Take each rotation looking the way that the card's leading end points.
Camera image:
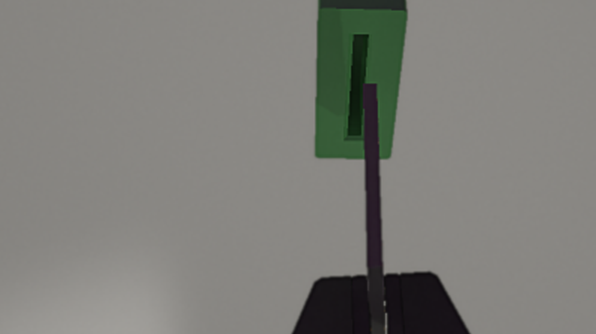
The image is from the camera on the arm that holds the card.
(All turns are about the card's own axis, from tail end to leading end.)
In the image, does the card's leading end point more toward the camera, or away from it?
Away
